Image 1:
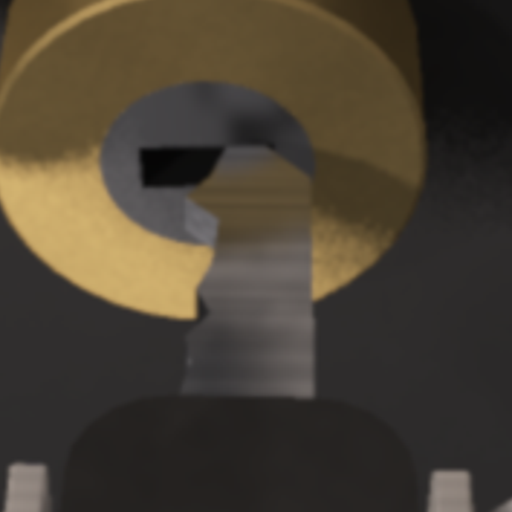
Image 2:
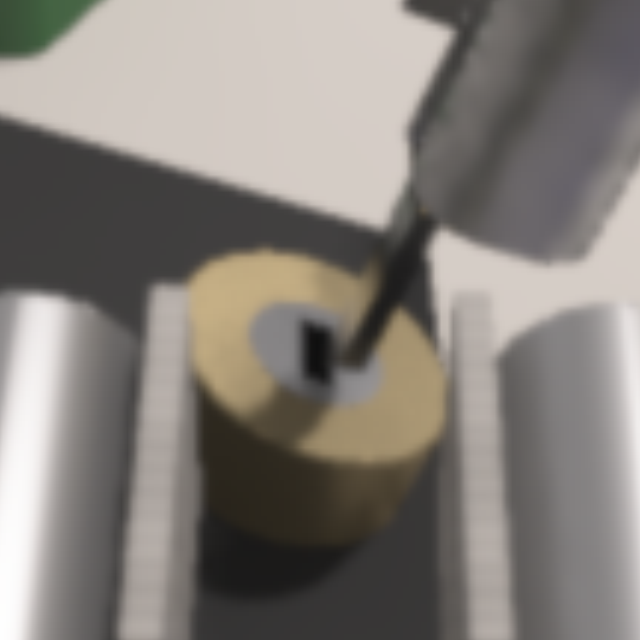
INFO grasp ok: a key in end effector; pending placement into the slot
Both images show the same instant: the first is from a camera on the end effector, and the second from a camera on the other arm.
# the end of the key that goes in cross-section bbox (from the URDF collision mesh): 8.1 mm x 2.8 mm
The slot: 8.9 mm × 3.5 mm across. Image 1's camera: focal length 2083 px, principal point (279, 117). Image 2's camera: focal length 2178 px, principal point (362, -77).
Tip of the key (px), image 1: (246, 162)
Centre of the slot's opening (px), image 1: (207, 165)
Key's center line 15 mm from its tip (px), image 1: (243, 328)
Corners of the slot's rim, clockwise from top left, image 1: (138, 146), (274, 143), (275, 184), (141, 187)
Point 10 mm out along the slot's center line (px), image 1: (203, 270)
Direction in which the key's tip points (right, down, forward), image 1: [0.00, -0.64, 0.77]
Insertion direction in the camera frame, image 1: [0.00, -0.63, 0.78]
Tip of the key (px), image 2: (340, 362)
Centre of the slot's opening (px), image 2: (316, 352)
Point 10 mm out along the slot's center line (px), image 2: (355, 277)
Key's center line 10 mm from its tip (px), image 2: (379, 286)
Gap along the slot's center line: 1.7 mm
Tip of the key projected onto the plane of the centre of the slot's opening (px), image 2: (333, 375)
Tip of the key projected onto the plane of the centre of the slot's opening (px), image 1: (246, 145)

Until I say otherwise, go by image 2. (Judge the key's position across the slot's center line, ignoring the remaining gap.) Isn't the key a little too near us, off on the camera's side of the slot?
Yes

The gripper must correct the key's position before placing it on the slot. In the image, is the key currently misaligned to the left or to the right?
To the right

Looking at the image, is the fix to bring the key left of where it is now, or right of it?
The fix is to bring it left.

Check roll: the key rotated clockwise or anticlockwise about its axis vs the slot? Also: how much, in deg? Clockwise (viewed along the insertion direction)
3° clockwise

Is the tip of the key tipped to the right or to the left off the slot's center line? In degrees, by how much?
1° right

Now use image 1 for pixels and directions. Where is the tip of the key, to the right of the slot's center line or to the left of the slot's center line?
Right

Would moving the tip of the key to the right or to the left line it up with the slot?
Left
